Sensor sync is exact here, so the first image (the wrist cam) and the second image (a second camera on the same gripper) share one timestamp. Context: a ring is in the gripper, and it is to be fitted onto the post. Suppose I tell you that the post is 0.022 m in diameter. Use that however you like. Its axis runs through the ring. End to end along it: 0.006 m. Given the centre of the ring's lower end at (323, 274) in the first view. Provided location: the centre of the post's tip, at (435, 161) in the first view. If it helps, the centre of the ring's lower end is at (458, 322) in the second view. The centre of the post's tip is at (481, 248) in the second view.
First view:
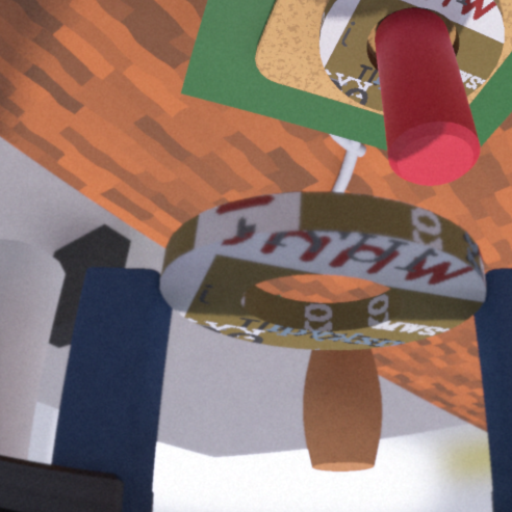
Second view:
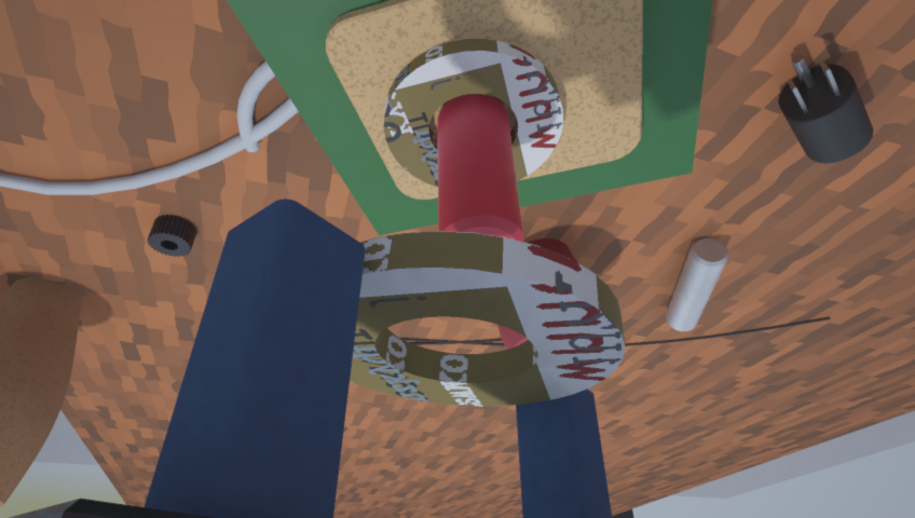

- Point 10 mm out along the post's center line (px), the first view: (441, 195)
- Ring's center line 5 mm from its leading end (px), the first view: (322, 301)
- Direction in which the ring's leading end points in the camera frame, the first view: [0.03, -0.86, 0.50]
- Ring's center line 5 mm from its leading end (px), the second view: (456, 349)
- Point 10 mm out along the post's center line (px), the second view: (483, 281)
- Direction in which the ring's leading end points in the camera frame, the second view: [0.07, -0.84, 0.54]
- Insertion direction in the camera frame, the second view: [-0.03, -0.81, 0.58]
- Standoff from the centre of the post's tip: 36 mm
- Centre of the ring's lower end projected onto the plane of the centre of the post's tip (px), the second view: (453, 172)
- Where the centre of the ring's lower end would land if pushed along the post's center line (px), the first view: (323, 125)
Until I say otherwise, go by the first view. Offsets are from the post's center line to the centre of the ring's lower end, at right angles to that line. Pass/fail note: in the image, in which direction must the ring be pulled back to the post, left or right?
Right
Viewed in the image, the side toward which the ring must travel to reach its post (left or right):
Right
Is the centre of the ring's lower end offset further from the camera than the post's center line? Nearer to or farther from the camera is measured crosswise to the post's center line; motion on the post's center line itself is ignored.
No
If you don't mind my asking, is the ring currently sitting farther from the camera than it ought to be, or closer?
closer
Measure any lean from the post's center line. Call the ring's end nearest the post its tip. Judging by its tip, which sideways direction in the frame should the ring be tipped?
Left
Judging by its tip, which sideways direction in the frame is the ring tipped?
Right
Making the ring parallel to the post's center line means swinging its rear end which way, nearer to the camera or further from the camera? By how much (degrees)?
6 degrees nearer
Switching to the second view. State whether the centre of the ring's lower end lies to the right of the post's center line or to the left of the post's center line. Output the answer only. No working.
Left
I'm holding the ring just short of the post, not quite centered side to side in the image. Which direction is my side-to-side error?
Leftward.
